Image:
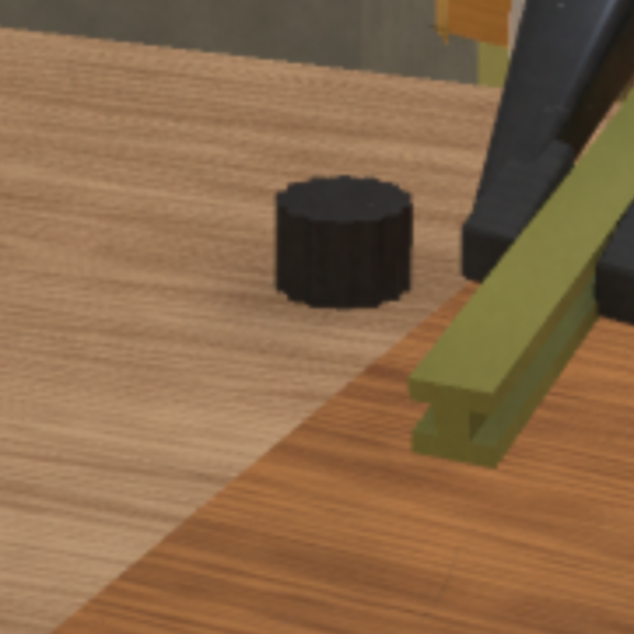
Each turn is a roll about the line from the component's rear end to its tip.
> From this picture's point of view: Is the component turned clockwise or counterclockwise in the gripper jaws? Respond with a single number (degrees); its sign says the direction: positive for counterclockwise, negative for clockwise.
6
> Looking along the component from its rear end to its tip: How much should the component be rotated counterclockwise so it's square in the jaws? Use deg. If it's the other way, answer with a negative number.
6
